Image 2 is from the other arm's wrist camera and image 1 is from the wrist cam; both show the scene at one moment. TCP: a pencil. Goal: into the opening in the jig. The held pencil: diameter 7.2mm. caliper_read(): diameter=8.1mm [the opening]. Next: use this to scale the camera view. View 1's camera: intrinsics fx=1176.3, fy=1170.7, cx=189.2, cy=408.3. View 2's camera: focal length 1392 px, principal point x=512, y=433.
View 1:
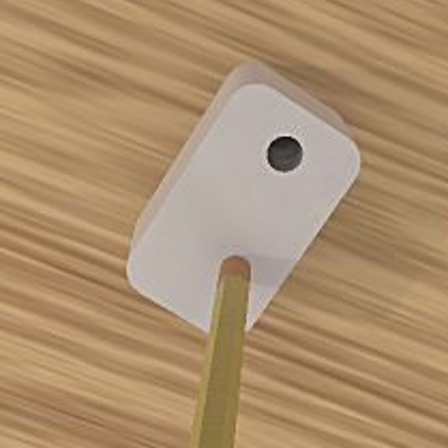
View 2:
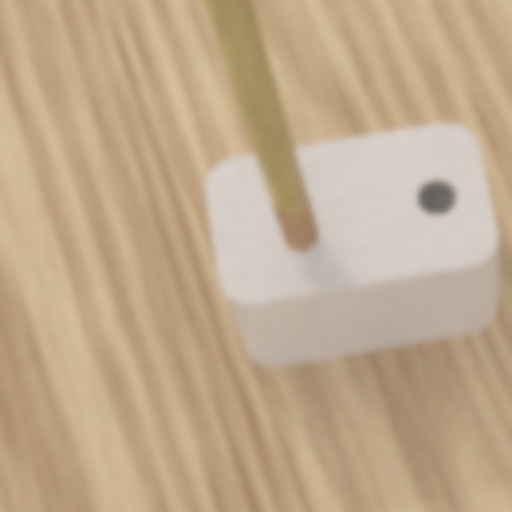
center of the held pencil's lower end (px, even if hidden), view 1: x=235, y=268
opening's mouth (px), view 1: x=284, y=154
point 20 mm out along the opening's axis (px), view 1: x=290, y=175
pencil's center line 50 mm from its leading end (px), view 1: x=224, y=349
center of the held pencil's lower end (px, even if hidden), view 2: x=302, y=238
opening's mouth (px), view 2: x=436, y=197
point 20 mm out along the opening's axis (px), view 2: x=433, y=142
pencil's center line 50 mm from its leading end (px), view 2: x=252, y=79
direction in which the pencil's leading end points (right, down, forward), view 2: [0.03, 0.39, 0.92]
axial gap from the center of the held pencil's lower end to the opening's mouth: 1.6 mm
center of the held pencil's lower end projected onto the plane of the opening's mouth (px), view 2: x=303, y=242
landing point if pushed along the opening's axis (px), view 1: x=235, y=266
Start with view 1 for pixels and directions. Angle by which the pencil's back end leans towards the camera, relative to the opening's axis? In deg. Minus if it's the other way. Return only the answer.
1
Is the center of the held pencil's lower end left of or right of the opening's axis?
left
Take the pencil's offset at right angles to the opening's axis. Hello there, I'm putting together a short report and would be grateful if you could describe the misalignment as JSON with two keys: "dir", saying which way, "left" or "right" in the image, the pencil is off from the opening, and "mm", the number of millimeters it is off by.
{"dir": "left", "mm": 14.4}
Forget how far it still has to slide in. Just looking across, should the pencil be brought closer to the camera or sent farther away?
closer
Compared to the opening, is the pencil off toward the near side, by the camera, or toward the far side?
Toward the far side, 24.3 mm.
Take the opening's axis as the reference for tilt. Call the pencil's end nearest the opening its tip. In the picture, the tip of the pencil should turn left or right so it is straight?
left
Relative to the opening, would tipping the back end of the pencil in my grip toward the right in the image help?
Yes
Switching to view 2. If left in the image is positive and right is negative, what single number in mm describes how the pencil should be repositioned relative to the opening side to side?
-27.6 mm
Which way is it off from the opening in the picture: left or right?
Left
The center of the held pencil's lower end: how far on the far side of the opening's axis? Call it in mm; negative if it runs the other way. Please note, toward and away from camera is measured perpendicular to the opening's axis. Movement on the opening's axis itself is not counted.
-5.7
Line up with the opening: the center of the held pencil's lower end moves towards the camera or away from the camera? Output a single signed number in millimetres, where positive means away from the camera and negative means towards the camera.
5.7
